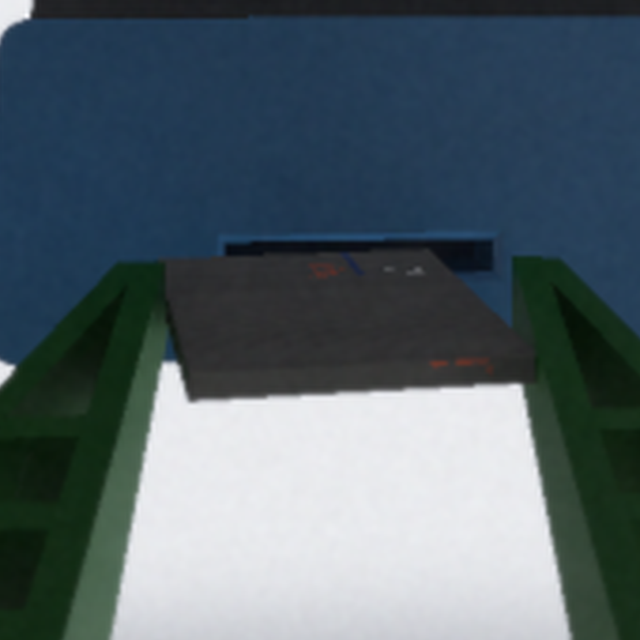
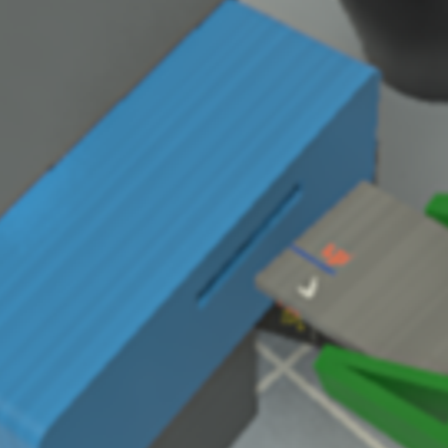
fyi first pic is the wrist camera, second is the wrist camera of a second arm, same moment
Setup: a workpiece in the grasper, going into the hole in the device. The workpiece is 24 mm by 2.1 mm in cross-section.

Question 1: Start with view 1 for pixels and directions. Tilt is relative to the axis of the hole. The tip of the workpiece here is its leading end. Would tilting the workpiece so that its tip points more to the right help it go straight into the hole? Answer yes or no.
yes

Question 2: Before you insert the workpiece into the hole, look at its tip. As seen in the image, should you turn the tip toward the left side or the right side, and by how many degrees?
The right side, 7.0 degrees

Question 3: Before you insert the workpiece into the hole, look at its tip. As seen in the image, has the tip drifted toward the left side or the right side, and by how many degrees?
The left side, 7.0 degrees

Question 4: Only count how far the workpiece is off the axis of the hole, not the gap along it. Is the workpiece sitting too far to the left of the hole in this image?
Yes

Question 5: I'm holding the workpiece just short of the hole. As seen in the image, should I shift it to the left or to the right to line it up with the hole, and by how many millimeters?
To the right, 6 mm

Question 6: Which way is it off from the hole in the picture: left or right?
Left

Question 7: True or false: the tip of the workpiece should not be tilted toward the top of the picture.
True

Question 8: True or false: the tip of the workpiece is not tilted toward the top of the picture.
False

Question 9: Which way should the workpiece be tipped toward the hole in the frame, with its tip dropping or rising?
dropping
